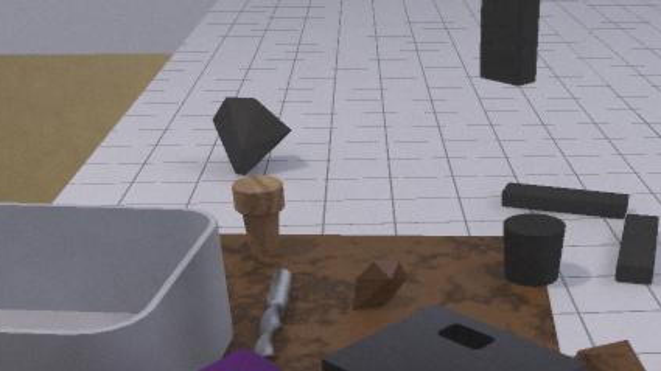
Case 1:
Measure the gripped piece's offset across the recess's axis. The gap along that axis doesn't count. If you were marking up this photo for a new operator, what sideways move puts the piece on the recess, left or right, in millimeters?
Left, 10.8 mm
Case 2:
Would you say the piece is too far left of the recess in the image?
No
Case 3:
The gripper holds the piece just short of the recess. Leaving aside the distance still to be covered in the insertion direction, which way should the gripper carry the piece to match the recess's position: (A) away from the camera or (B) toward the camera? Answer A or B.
B
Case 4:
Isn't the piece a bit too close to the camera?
No
